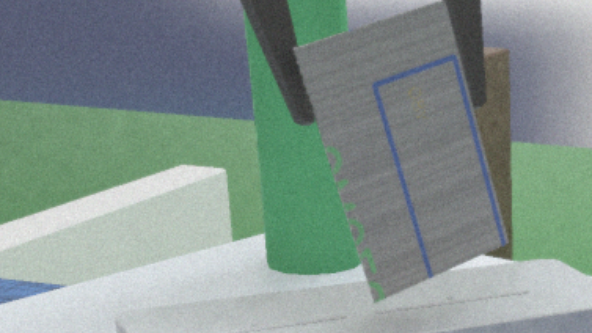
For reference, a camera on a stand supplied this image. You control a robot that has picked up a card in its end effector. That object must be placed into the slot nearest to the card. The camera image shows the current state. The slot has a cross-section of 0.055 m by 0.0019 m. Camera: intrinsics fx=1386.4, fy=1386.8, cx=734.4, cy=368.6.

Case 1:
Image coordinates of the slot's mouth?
[454, 301]
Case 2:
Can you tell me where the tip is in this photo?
[443, 272]
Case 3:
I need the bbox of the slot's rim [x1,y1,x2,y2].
[376, 291, 528, 313]
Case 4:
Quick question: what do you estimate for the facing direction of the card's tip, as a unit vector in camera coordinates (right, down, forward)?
[0.17, 0.88, 0.45]
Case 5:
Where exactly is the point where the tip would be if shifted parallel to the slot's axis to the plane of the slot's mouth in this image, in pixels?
[444, 299]
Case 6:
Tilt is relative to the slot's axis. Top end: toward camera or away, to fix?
away
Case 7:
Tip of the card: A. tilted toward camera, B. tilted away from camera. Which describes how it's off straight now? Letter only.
B
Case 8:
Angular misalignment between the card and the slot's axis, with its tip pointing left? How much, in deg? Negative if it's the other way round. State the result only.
-13.1
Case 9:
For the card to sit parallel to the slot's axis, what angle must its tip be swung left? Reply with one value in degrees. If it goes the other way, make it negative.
13.1
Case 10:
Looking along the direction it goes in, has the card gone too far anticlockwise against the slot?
Yes
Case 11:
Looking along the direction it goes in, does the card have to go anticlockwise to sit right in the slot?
No
